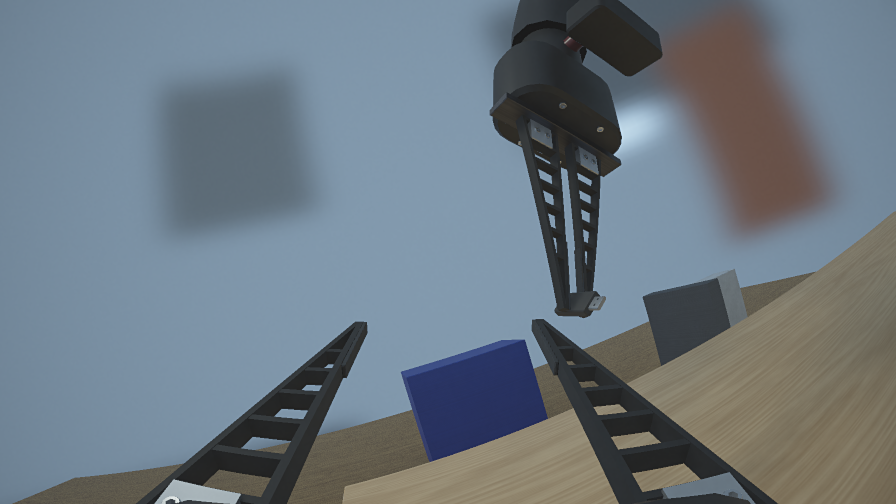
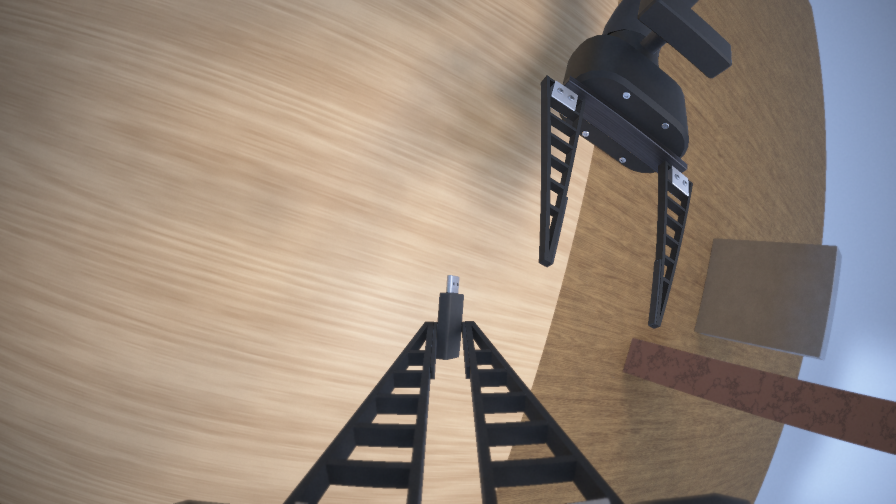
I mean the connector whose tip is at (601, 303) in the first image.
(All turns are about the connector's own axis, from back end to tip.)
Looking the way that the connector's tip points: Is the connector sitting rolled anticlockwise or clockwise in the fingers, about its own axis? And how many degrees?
25.8° anticlockwise
